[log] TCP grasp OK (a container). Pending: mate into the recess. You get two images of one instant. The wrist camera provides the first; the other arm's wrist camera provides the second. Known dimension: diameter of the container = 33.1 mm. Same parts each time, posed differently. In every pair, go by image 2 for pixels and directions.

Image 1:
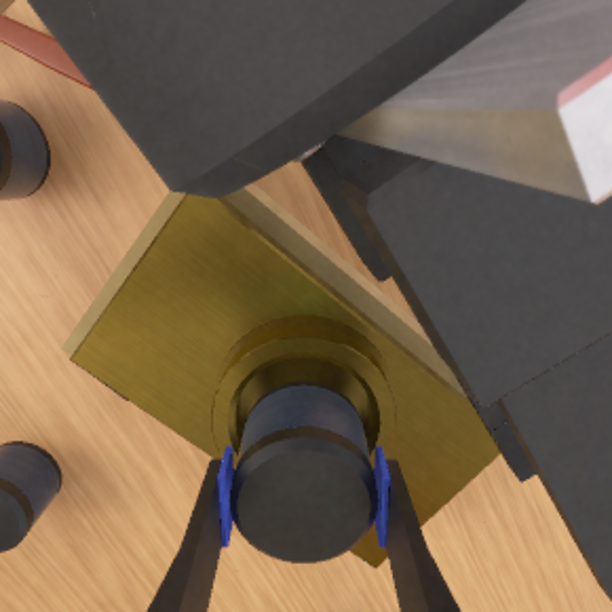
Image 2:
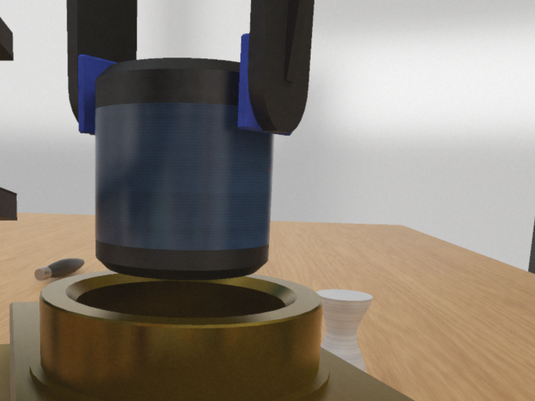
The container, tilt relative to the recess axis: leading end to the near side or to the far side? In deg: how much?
0.0°
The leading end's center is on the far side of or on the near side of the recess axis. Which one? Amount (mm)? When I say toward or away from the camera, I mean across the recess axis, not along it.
0.0 mm
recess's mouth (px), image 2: (181, 289)
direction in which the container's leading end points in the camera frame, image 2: [-0.02, 0.99, 0.17]
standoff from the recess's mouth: 4.6 mm

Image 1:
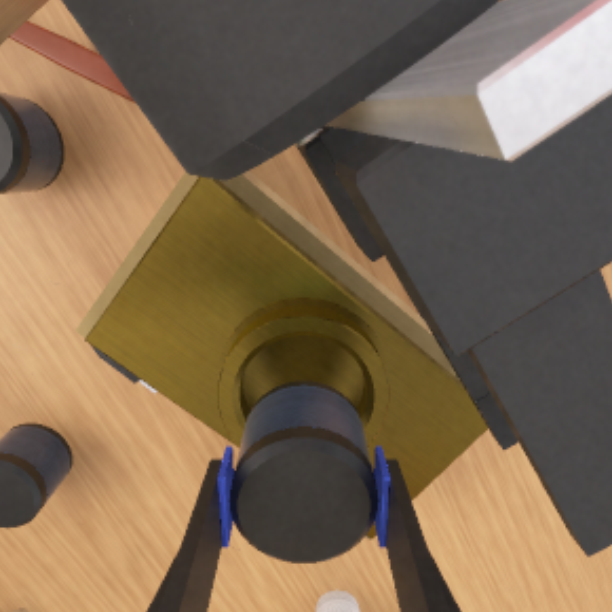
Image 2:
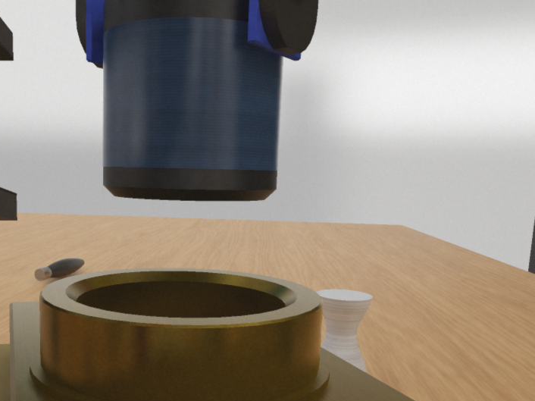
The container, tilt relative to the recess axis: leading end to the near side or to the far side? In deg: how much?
0.1° to the far side
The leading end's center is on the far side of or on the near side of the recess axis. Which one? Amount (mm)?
1.9 mm to the far side
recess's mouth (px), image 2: (181, 289)
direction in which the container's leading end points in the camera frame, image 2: [-0.02, 0.99, 0.17]
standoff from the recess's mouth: 17.9 mm

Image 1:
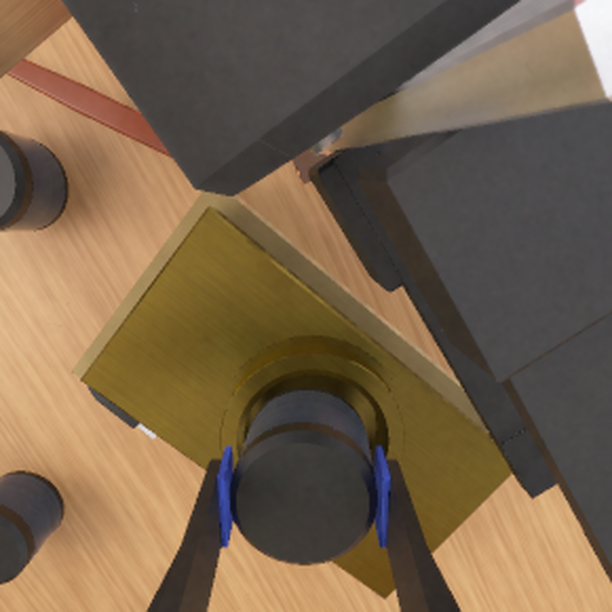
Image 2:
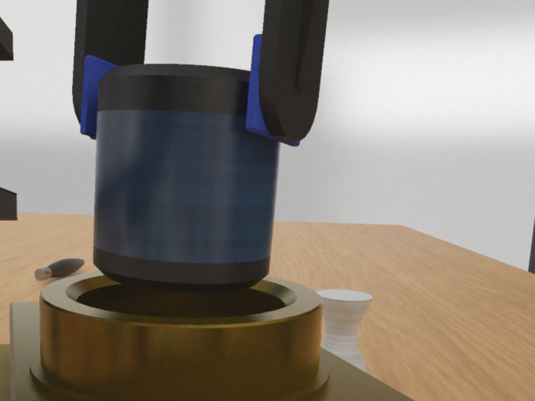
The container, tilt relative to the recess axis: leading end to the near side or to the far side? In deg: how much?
1.4° to the far side
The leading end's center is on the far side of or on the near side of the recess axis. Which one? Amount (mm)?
2.6 mm to the near side
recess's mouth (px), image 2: (181, 289)
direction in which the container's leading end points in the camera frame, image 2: [-0.06, 0.98, 0.19]
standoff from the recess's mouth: 3.4 mm

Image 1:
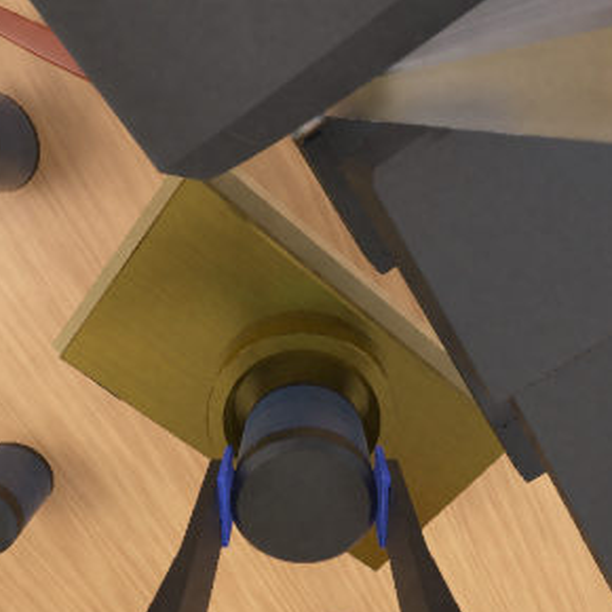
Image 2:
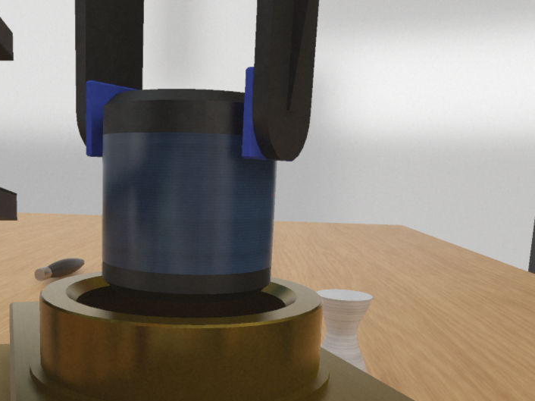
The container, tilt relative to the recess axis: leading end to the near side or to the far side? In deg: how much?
0.2° to the far side
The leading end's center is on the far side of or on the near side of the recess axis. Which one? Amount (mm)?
2.3 mm to the far side
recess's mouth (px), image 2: (181, 289)
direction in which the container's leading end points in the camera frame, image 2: [-0.03, 0.98, 0.17]
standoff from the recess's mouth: 0.2 mm

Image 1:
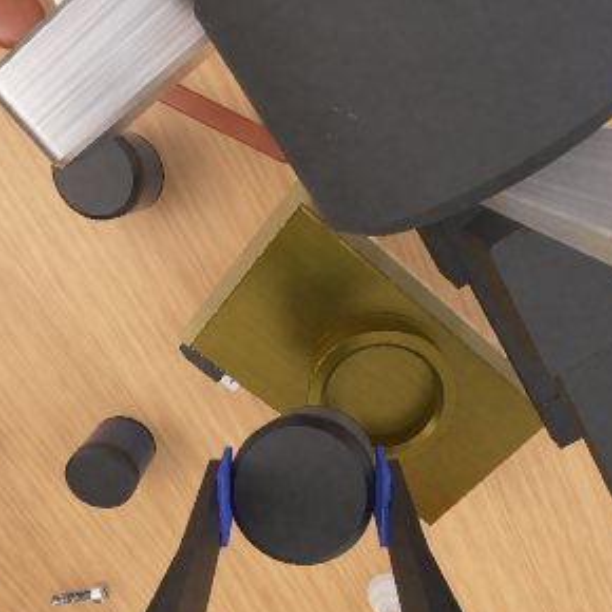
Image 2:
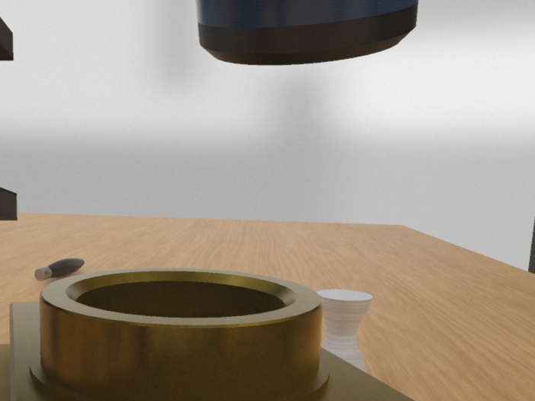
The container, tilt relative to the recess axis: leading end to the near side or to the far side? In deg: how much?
20.9° to the far side
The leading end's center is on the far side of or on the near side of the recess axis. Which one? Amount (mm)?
11.8 mm to the near side
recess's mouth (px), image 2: (181, 289)
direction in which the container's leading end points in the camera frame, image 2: [0.11, 0.86, 0.50]
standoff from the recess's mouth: 43.0 mm

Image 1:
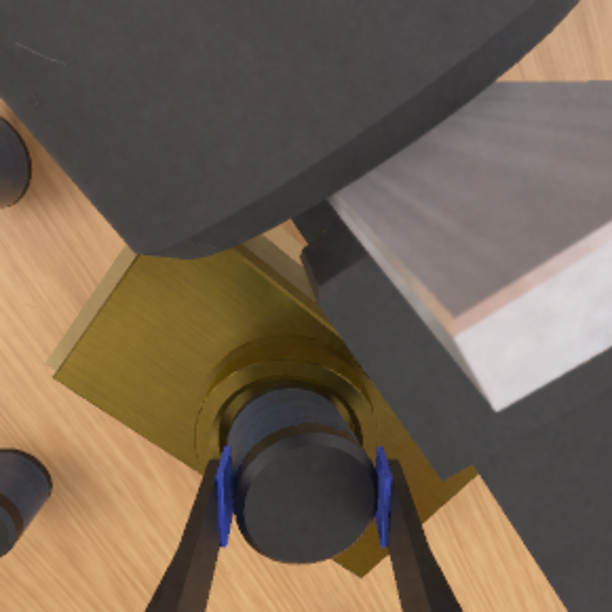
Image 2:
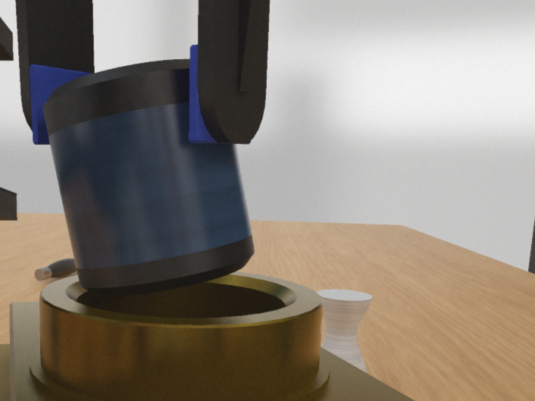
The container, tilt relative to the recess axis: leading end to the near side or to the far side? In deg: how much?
1.7° to the near side
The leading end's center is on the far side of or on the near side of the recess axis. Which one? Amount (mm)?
3.6 mm to the near side
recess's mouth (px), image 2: (181, 289)
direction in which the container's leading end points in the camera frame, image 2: [0.18, 0.97, 0.14]
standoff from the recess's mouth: 3.1 mm
